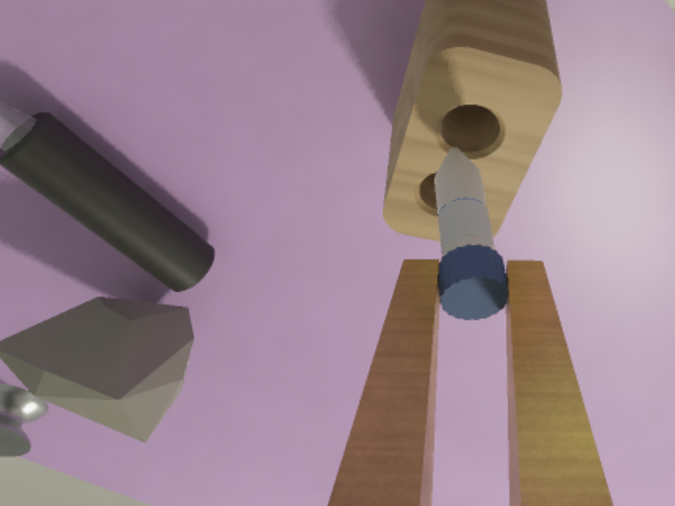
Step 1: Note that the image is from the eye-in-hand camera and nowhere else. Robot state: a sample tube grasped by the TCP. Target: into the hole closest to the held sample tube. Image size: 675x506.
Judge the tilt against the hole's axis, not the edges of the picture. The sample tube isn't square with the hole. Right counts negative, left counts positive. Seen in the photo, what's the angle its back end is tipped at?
-5°

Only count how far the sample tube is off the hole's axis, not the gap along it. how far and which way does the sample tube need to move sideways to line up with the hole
3 mm right

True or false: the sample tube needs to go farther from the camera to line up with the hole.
False

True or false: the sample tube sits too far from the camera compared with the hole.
True
